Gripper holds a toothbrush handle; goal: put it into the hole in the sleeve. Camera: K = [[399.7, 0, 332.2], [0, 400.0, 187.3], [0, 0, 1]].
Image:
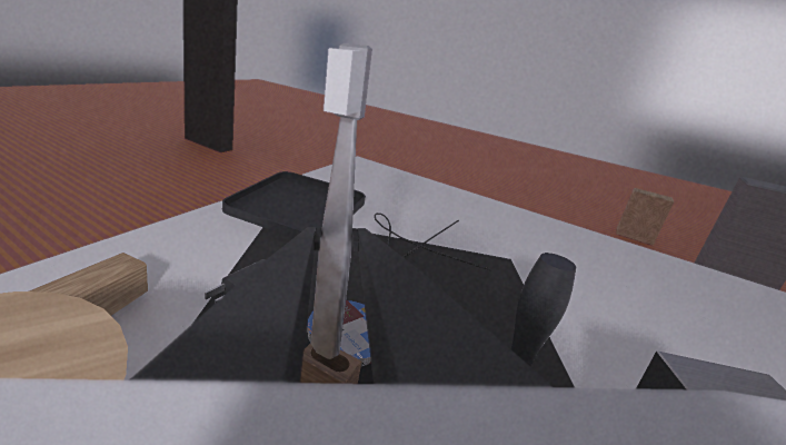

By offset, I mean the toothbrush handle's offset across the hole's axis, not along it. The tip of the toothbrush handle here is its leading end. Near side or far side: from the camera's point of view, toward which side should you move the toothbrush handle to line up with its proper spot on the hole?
Far side

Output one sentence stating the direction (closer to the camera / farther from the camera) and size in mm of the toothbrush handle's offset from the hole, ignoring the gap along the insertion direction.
The toothbrush handle is 7.4 mm closer to the camera.

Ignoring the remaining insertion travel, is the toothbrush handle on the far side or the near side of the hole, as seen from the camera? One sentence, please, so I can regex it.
It is on the near side.

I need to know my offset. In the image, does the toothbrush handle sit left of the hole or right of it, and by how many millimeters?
Left of it, 3.0 mm

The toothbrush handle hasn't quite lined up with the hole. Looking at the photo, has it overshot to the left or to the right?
It has overshot to the left.

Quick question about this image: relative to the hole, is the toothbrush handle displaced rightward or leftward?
It's displaced leftward.

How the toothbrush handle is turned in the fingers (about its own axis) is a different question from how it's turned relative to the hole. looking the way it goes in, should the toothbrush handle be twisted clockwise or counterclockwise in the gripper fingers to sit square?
counterclockwise

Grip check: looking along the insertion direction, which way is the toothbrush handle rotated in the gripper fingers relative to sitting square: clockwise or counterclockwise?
Clockwise

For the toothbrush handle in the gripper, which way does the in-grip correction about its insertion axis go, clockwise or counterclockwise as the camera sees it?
counterclockwise

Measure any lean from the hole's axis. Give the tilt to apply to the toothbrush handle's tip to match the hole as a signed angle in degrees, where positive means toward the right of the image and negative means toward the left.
-2°
